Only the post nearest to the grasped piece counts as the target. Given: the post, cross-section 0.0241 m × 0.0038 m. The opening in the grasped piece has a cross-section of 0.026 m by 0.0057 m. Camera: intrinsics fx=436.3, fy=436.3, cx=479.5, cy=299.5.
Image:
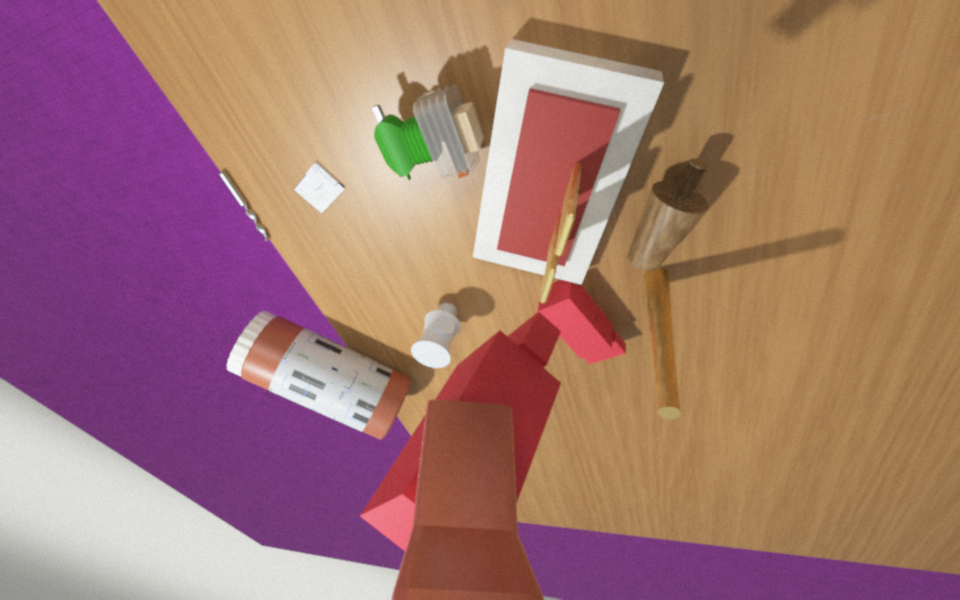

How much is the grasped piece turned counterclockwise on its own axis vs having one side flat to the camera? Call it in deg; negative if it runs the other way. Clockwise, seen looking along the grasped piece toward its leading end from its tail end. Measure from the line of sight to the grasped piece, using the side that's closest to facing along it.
-19
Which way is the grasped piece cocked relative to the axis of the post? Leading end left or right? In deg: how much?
11 degrees right
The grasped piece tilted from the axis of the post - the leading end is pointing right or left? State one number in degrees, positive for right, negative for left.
+11
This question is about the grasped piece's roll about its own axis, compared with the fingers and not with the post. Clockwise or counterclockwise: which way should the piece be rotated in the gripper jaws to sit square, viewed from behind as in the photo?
Counterclockwise
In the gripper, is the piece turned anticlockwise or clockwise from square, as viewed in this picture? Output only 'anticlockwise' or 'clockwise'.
clockwise
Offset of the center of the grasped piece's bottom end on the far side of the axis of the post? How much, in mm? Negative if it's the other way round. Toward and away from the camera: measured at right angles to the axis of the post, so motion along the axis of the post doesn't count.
-1.0
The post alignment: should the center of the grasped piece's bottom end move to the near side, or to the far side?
far side
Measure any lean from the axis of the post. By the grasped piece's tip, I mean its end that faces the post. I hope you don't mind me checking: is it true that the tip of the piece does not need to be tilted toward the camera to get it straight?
No
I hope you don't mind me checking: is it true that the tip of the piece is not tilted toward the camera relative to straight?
Yes
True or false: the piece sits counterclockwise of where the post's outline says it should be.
False.
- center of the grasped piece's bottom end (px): [522, 341]
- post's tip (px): [564, 236]
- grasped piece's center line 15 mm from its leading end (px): [507, 370]
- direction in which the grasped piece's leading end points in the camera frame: [0.39, -0.56, 0.73]
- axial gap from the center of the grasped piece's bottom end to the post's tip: 67.8 mm
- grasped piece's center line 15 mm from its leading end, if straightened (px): [515, 375]
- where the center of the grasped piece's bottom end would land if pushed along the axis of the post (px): [545, 232]
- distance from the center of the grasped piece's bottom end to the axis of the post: 9.0 mm
